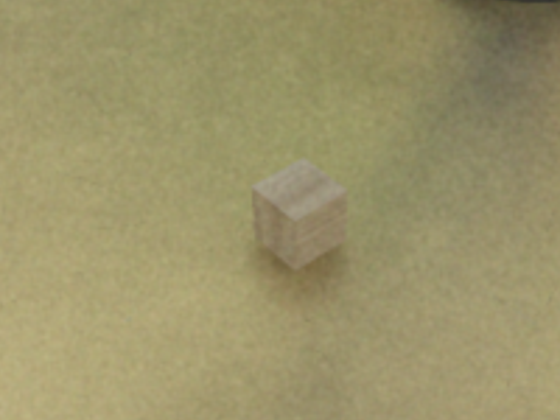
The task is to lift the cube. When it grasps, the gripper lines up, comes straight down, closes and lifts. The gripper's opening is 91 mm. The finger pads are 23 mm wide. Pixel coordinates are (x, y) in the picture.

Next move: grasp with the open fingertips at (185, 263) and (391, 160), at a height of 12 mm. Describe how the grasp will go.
It's held firmly, and lifts cleanly.
